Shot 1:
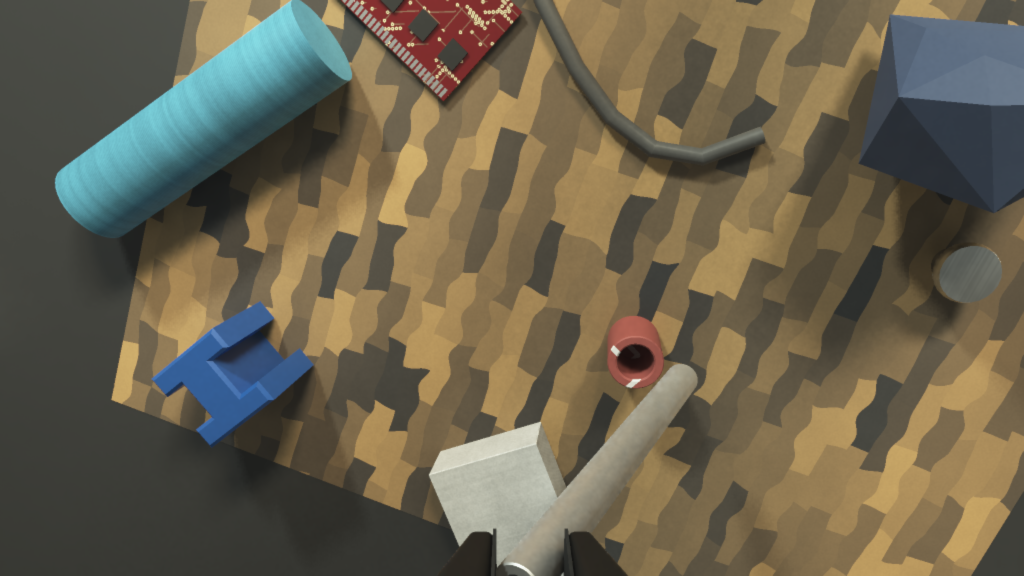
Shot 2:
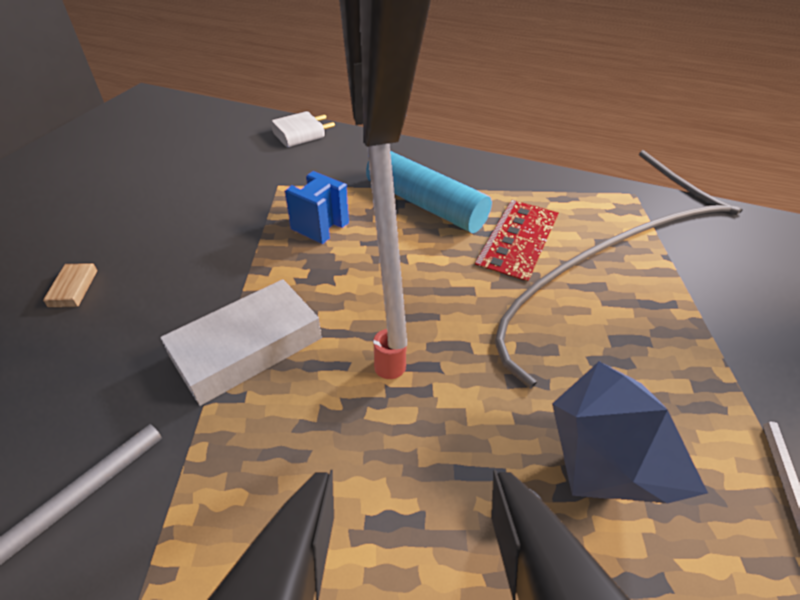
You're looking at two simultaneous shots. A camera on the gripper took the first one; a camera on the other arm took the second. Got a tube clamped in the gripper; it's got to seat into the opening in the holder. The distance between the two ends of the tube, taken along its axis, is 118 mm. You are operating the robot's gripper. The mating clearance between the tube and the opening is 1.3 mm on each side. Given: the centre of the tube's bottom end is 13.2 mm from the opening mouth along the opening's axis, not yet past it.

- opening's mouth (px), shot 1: (635, 362)
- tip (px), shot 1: (682, 378)
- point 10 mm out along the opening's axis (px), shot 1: (636, 373)
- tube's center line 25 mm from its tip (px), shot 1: (660, 406)
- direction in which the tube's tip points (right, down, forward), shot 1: [0.46, -0.21, 0.86]
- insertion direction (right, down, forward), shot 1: [0.13, -0.24, 0.96]
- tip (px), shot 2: (397, 344)
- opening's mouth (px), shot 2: (390, 340)
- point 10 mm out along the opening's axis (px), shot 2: (390, 329)
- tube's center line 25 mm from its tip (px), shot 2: (393, 302)
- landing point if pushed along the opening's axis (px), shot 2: (397, 359)
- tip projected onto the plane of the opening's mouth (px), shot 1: (678, 364)

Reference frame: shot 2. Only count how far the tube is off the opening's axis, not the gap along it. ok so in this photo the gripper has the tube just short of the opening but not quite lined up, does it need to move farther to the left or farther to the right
farther to the left

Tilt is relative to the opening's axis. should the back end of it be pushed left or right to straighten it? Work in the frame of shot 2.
right

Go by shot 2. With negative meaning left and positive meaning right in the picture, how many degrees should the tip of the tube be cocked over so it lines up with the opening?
-5.4°

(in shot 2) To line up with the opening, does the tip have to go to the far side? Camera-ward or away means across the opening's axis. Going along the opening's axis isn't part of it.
yes

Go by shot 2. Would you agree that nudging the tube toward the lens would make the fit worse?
Yes

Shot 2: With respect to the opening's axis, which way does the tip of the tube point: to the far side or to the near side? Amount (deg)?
19.0° to the near side

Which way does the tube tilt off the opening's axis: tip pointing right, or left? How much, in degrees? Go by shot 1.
19.1° right

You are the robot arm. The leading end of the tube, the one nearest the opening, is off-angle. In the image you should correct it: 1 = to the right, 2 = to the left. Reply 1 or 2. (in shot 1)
2
